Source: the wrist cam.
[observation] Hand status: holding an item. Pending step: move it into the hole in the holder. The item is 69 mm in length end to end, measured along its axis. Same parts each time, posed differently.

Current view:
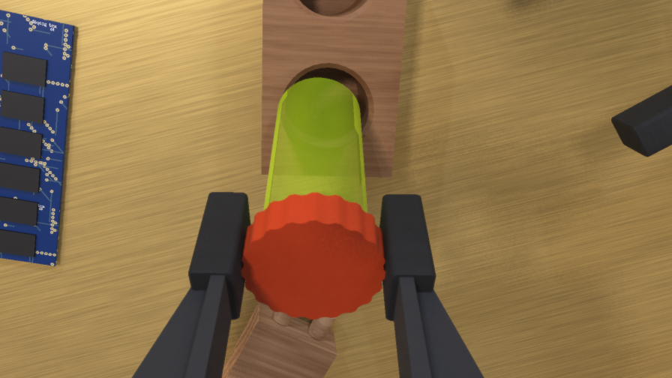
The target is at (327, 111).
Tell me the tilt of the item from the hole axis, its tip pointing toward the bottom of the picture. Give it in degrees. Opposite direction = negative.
-21

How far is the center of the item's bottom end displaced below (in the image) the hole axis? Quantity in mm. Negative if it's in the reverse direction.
0
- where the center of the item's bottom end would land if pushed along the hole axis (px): (318, 110)

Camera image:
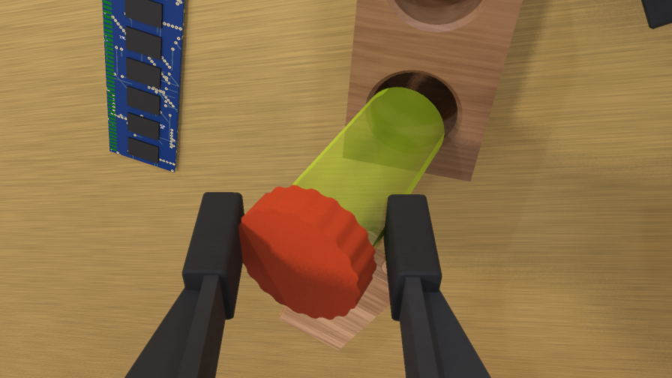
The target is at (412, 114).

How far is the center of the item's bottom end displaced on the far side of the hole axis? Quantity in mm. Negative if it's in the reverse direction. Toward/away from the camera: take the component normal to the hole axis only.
1
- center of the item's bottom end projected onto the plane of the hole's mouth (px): (406, 115)

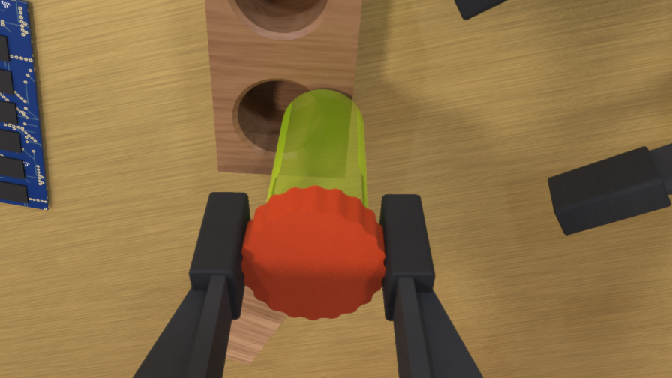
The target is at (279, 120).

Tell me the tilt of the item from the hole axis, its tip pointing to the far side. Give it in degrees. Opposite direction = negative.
4
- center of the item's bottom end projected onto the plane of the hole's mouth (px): (323, 121)

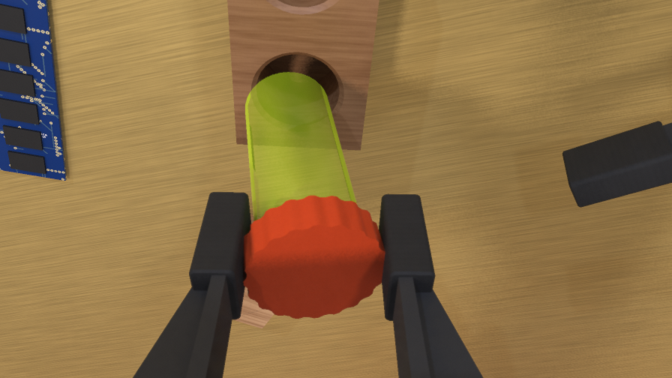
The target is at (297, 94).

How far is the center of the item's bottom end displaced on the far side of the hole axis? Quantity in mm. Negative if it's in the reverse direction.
-2
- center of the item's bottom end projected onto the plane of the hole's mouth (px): (288, 88)

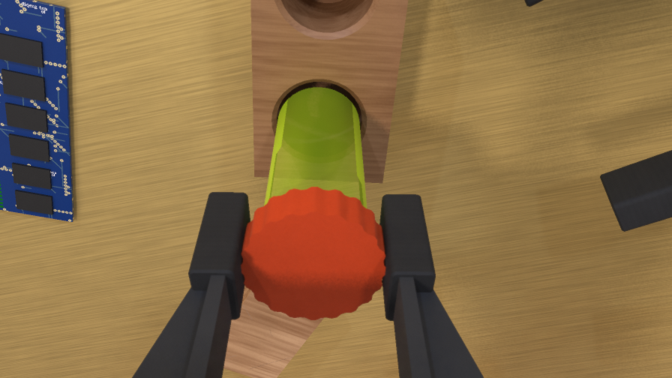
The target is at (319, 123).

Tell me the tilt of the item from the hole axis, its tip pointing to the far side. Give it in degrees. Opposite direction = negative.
0

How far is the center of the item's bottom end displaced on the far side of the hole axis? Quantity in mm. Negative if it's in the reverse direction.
0
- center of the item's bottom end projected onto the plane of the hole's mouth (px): (318, 123)

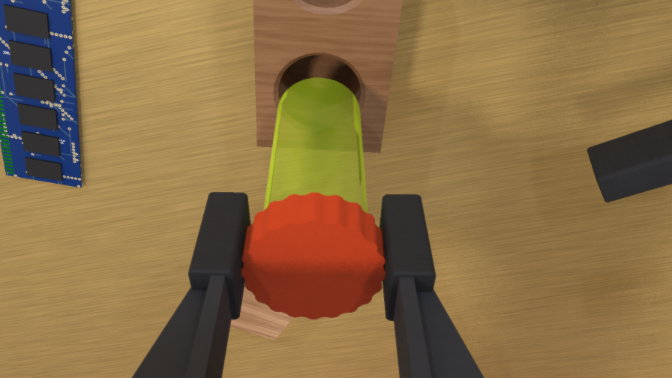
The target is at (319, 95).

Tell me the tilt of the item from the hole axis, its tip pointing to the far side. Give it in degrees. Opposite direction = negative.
0

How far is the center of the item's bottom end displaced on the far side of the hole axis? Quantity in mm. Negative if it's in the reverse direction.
0
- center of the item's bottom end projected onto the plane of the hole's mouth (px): (319, 95)

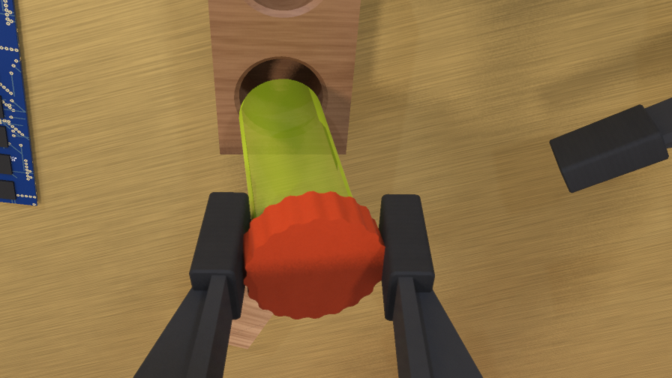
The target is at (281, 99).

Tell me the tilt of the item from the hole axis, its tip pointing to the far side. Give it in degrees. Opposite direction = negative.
0

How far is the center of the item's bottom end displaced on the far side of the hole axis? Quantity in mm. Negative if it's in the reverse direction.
0
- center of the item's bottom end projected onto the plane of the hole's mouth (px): (280, 100)

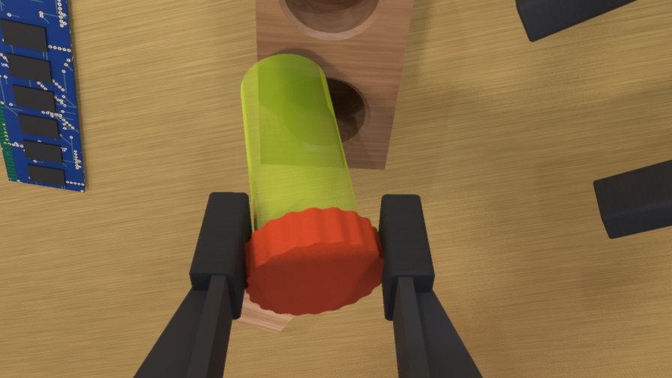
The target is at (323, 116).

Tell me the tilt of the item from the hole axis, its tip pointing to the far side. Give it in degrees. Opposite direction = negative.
-7

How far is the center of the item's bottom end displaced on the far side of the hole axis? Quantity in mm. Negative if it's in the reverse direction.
-14
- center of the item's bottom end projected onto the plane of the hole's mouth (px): (284, 77)
